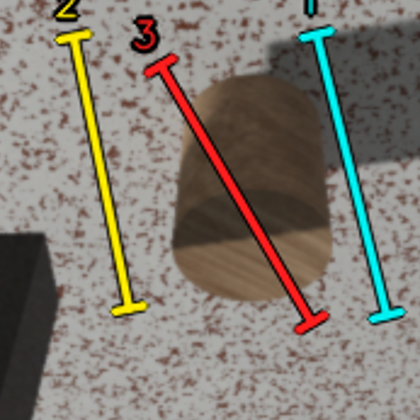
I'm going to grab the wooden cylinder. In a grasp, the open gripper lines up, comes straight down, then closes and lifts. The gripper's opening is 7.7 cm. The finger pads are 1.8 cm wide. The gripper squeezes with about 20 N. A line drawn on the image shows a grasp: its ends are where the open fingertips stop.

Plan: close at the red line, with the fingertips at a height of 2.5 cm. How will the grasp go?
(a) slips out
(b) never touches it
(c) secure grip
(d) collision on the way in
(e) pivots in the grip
c
